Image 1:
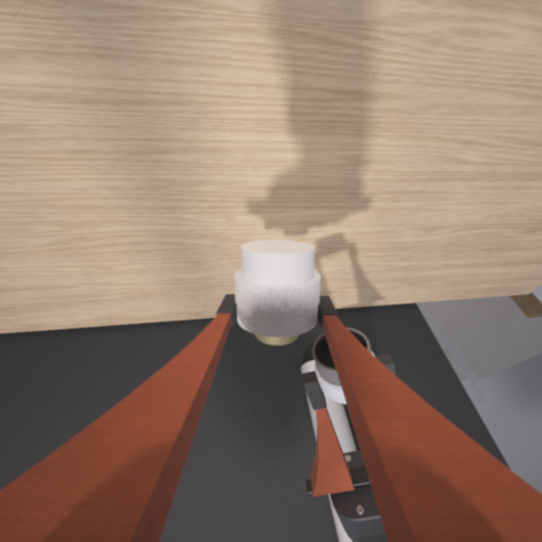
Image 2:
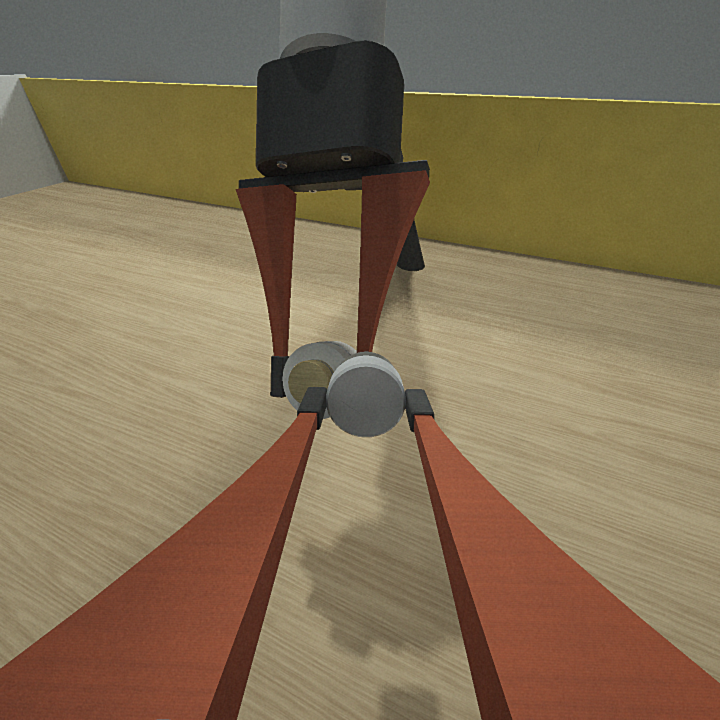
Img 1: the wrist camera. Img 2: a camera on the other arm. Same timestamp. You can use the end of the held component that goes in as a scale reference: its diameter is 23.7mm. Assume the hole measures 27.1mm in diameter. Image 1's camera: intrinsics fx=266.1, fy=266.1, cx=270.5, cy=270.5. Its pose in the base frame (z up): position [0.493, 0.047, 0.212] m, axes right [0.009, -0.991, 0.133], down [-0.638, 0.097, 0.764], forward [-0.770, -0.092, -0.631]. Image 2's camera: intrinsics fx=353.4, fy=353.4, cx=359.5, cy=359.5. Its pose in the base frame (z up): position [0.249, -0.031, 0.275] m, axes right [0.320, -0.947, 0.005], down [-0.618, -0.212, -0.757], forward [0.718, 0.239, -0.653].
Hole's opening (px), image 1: (340, 347)
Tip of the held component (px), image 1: (276, 333)
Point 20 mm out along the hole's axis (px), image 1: (331, 317)
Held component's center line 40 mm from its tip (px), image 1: (277, 260)
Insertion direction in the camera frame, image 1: [0.31, 0.84, 0.44]
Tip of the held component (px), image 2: (307, 383)
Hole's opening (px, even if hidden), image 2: (366, 382)
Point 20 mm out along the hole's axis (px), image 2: (366, 368)
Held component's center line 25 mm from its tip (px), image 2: (327, 378)
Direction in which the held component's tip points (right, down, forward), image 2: [-0.33, 0.07, -0.94]
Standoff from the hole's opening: 13.5 mm
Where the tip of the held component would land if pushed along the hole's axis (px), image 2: (302, 393)
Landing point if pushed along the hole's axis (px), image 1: (284, 351)
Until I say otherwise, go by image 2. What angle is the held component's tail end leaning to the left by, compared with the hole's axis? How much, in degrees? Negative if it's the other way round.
-20.5
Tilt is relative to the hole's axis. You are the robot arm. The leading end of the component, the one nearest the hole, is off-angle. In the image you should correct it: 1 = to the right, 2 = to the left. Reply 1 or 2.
1
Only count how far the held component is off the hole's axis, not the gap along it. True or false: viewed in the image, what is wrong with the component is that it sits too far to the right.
False
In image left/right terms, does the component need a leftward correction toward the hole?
No
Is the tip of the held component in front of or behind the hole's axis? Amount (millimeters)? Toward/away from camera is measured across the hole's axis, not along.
Behind, 13.6 mm
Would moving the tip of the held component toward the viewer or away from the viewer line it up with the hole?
Toward
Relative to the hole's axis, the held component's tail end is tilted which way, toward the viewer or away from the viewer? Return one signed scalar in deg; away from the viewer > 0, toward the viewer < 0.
7.0
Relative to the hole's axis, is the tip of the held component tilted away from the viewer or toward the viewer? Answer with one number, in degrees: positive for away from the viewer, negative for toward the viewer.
-7.0
